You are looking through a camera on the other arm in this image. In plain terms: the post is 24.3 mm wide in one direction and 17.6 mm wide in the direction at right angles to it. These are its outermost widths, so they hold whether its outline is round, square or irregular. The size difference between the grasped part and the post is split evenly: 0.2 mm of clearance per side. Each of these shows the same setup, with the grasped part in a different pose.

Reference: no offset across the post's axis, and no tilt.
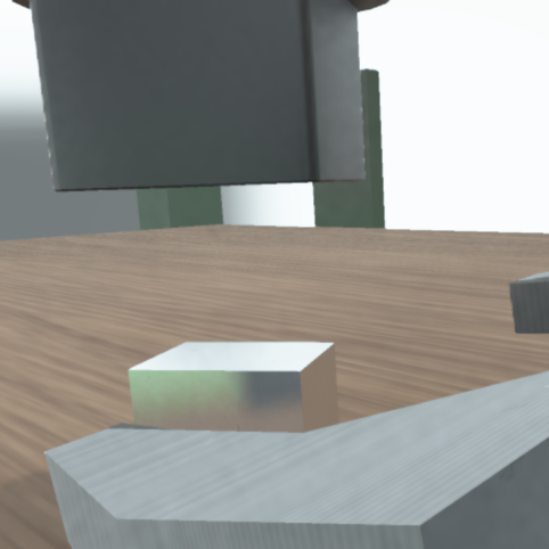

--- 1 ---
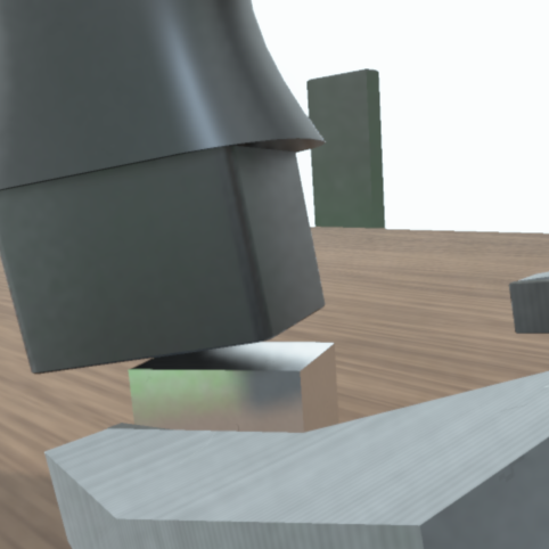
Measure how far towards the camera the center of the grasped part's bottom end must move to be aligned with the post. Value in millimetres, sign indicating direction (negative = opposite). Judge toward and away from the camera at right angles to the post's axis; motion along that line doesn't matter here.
3.5
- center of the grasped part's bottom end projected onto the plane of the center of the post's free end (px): (192, 354)
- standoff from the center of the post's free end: 2.5 mm

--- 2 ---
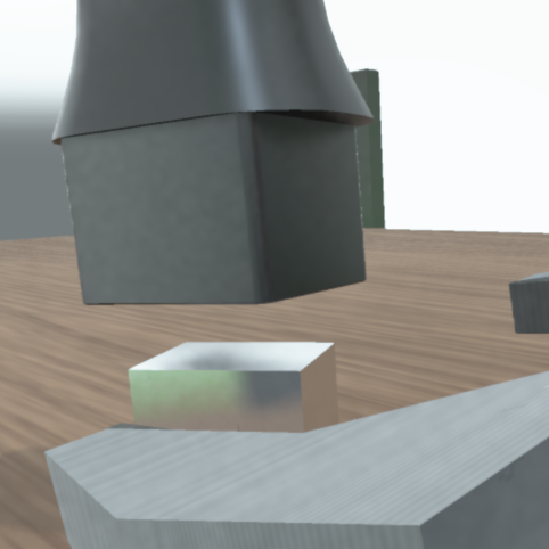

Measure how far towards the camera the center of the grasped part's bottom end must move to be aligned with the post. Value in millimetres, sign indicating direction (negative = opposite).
9.8
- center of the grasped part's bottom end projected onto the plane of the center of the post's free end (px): (233, 342)
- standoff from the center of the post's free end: 7.9 mm

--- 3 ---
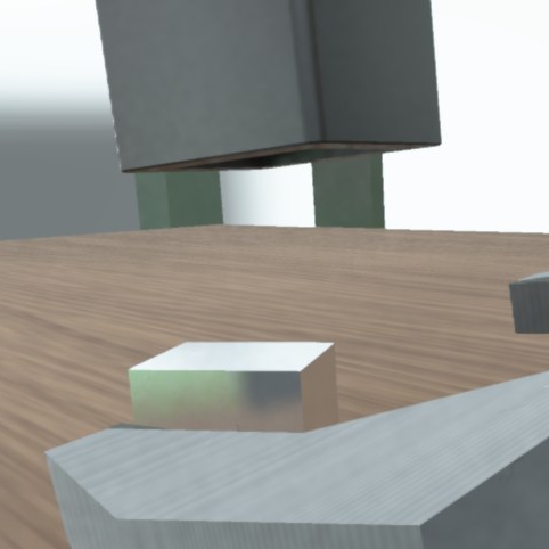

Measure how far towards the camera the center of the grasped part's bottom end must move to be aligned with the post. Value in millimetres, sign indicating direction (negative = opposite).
-3.9
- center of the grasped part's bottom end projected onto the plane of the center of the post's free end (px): (297, 356)
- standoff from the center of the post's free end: 27.1 mm

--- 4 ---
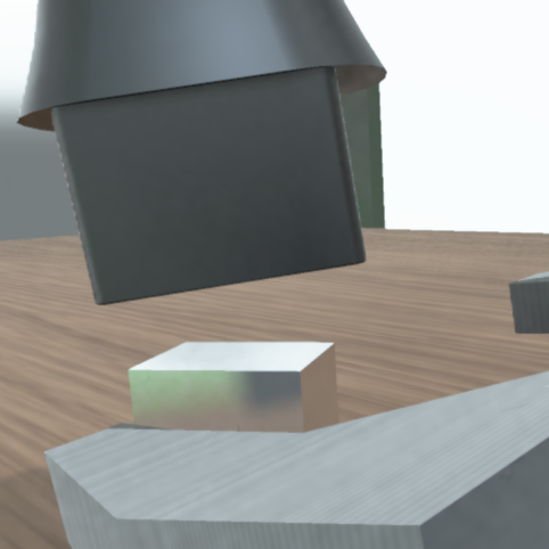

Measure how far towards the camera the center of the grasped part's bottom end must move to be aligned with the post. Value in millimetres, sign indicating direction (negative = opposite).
0.9
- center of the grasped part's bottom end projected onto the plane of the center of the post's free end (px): (251, 352)
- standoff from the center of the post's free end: 11.5 mm

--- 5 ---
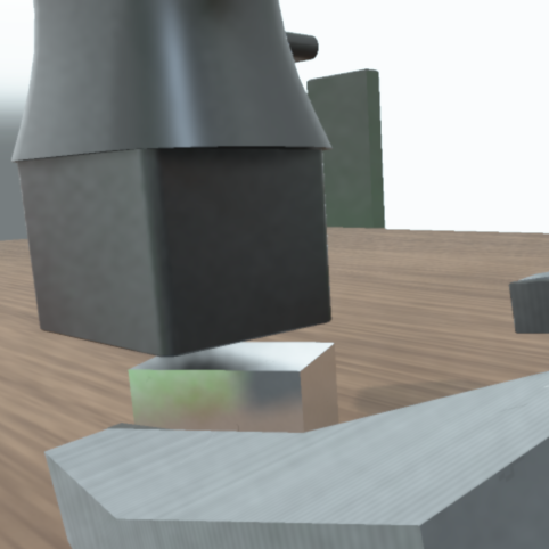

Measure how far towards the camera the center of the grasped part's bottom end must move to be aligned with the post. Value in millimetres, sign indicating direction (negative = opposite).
3.4
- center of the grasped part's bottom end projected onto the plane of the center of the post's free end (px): (188, 354)
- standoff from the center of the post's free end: 4.3 mm

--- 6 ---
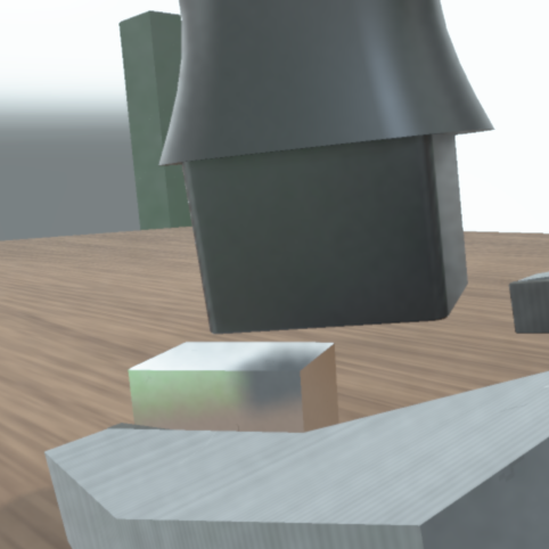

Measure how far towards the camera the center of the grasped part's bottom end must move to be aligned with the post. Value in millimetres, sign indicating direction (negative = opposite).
6.5
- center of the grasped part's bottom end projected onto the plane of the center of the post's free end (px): (349, 338)
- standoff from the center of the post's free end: 5.0 mm

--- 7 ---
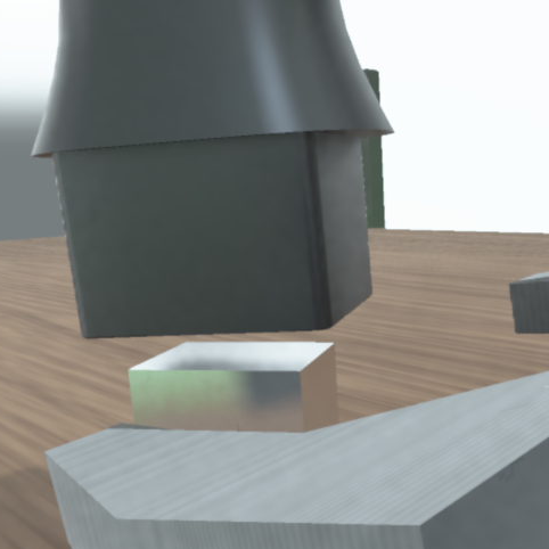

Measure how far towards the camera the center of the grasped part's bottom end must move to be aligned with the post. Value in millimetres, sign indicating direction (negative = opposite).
1.9
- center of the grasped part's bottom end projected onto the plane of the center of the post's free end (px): (242, 352)
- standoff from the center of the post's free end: 5.6 mm
